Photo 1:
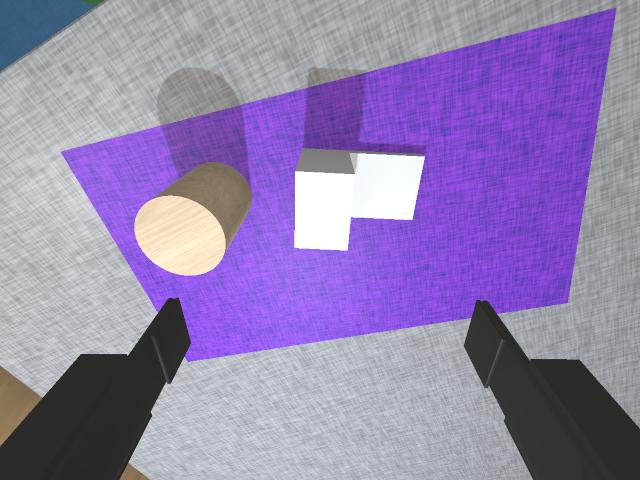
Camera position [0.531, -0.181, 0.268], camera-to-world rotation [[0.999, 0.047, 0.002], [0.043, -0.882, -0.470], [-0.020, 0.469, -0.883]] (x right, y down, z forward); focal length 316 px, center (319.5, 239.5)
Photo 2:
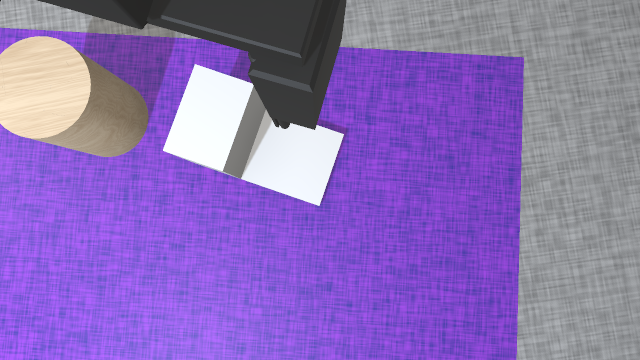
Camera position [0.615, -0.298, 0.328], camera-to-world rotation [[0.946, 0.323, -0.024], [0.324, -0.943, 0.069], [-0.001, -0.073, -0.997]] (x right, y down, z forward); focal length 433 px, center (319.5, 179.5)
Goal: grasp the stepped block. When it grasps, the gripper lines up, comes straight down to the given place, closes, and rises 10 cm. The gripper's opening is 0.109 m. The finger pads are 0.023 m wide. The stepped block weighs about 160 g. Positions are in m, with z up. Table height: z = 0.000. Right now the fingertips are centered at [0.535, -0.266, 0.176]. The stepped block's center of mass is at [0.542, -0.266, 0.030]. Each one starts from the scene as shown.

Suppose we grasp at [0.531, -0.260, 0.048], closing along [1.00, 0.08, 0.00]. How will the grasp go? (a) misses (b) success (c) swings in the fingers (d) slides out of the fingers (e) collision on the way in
e

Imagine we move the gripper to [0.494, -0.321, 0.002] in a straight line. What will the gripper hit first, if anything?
The wooden cylinder

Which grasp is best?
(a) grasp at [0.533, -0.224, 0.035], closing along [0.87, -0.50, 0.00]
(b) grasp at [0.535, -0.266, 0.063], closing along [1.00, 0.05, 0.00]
(b)
